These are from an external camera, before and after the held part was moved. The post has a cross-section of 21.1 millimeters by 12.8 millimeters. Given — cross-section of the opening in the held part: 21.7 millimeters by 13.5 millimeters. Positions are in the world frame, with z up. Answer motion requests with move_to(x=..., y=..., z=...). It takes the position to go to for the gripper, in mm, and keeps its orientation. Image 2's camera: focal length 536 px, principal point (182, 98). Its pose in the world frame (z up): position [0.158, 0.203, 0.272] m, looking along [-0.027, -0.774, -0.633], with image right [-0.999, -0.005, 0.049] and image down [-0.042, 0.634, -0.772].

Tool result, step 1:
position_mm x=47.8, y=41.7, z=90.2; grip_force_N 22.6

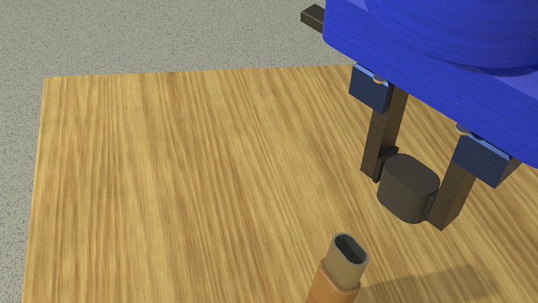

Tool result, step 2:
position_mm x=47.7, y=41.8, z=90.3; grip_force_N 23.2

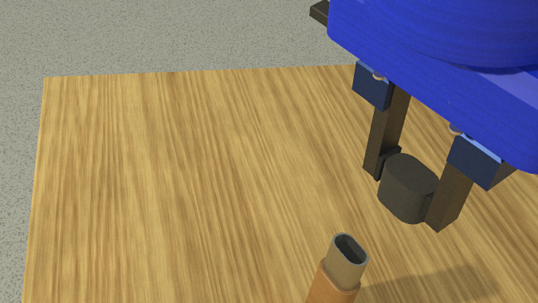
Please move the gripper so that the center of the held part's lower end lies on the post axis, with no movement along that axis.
move_to(x=60.0, y=37.2, z=90.3)
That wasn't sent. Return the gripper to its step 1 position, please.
move_to(x=47.8, y=41.7, z=90.2)
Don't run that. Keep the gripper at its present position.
move_to(x=47.7, y=41.8, z=90.3)
